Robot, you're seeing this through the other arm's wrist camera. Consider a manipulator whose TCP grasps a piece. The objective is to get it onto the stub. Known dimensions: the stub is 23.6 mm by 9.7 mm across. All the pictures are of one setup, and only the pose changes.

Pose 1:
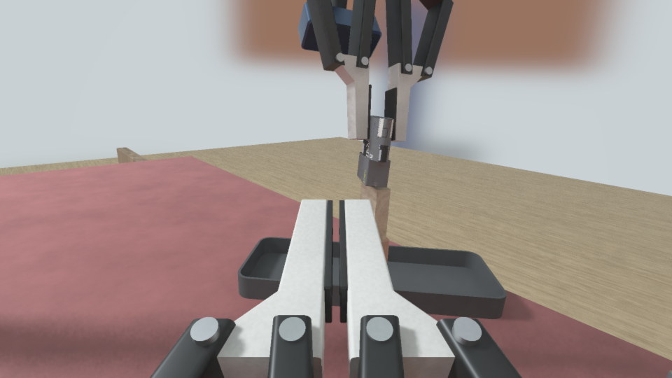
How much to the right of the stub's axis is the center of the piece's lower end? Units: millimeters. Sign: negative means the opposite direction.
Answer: -2.9
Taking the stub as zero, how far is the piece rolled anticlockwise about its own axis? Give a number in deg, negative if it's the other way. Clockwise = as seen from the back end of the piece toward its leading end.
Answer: -13.3
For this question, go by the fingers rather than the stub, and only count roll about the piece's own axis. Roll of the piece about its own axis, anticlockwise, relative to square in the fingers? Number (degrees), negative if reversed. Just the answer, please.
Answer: -13.4
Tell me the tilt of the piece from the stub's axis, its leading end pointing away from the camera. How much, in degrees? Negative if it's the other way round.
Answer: -2.0

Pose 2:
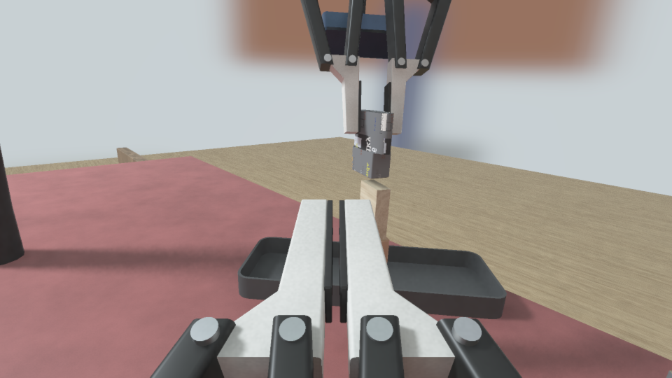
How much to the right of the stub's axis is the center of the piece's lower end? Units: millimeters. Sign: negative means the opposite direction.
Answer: -4.5
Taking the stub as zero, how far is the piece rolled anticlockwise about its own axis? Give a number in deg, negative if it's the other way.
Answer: 4.0
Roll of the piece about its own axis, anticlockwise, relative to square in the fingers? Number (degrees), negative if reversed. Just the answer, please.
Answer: 19.2
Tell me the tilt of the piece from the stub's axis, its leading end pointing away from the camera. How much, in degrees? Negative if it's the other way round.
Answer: 0.0

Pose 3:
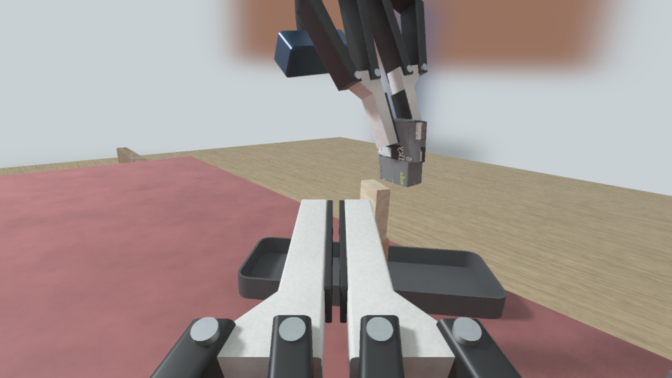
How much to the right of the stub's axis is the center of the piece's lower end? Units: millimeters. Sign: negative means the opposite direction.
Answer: 15.6
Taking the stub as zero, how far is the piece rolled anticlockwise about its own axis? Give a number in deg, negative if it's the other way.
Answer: 14.7
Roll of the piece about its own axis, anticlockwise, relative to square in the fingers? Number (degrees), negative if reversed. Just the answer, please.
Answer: -0.4
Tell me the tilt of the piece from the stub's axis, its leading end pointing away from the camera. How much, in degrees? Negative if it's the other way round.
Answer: 2.2
